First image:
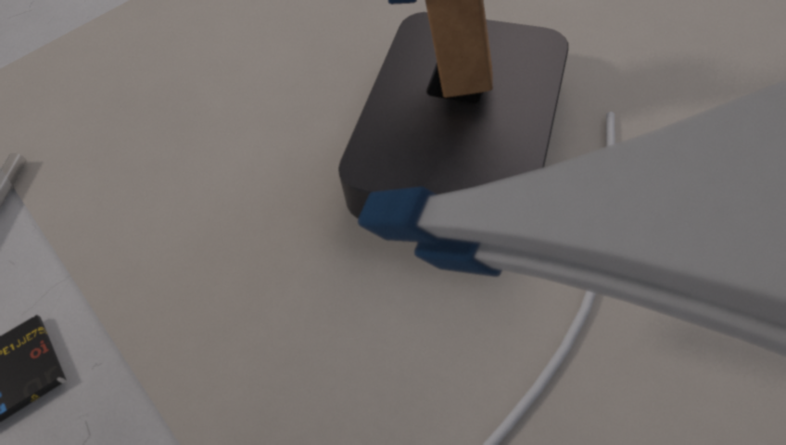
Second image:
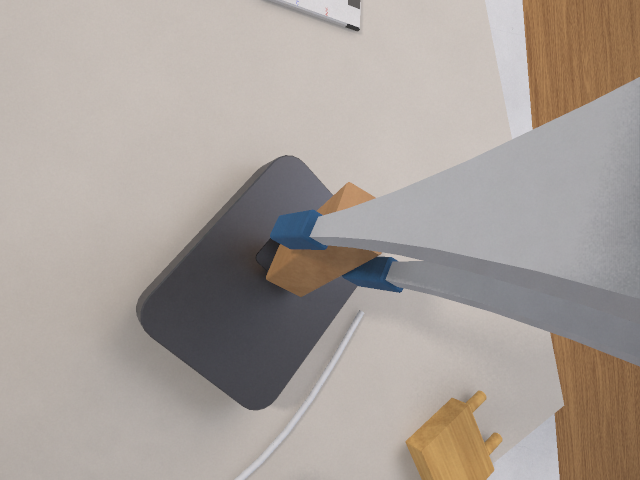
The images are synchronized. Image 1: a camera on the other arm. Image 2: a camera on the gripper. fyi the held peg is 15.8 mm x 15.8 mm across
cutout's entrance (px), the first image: x=458, y=80
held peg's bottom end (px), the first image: x=468, y=81
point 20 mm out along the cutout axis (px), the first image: x=459, y=31
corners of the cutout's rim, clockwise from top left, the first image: x=439, y=58, x=489, y=66, x=478, y=103, x=426, y=94
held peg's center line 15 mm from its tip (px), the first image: x=461, y=38
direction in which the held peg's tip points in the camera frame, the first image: [0.23, 0.73, 0.65]
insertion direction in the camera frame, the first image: [0.07, 0.54, 0.84]
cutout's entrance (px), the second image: x=285, y=256
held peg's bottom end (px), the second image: x=291, y=270
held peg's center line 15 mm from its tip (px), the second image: x=307, y=258
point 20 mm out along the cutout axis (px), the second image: x=309, y=256
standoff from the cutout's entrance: 3 mm
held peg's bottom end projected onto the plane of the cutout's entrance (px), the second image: x=287, y=269
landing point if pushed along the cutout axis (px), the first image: x=467, y=89

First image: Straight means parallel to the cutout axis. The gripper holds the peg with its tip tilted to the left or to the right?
The tip is tilted to the right.

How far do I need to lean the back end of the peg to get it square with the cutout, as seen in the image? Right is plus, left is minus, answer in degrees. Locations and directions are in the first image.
10°

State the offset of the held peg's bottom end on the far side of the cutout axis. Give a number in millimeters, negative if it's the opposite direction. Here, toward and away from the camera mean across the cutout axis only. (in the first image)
-4

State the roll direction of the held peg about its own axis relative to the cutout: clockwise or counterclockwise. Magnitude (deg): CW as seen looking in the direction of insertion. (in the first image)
13° counterclockwise

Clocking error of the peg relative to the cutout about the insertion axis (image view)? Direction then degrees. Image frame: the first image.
CCW 13 deg

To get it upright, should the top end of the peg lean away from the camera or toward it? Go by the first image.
toward

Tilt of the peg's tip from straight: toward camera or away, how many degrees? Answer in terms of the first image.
Toward, 15°

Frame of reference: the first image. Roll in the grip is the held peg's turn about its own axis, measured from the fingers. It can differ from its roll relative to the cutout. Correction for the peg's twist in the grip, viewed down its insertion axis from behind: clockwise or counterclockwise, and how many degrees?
Counterclockwise 4°
